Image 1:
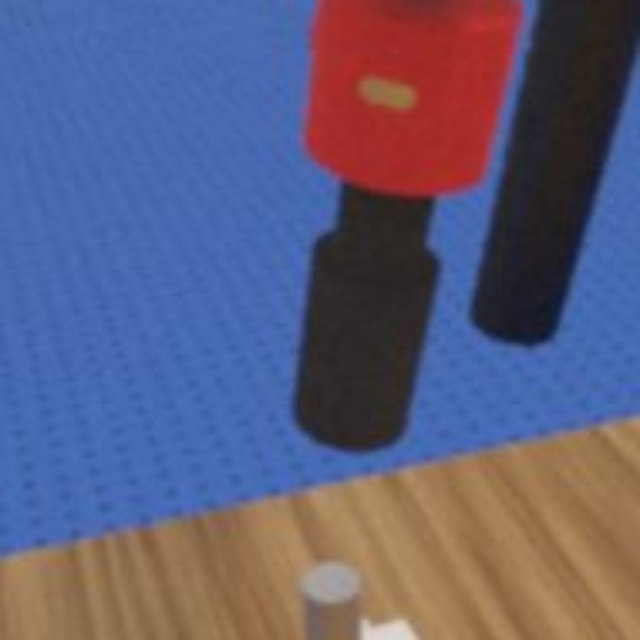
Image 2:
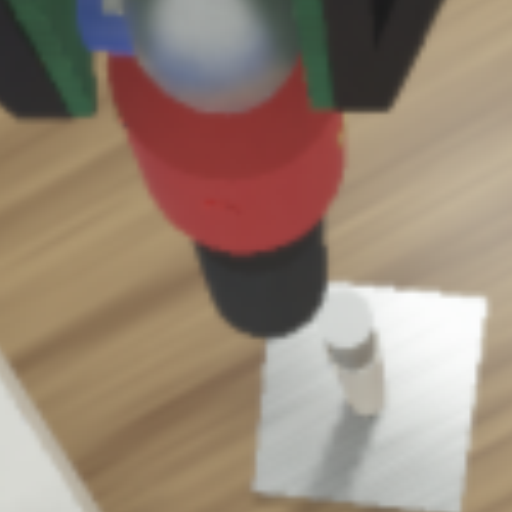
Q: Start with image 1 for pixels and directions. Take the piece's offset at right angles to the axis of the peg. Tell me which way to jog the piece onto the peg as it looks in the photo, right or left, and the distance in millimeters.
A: Left, 3 millimeters
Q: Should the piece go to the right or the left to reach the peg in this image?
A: The left
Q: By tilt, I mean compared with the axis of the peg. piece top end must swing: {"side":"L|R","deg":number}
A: {"side":"L","deg":9}
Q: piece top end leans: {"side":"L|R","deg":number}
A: {"side":"R","deg":9}
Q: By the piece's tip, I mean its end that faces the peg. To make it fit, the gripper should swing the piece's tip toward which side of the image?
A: Right
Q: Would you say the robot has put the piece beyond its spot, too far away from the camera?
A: Yes
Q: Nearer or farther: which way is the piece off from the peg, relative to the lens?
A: Farther
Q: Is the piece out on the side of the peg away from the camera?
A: Yes
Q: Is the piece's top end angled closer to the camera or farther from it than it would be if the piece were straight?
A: It's angled closer to the camera.
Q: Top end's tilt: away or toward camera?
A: toward
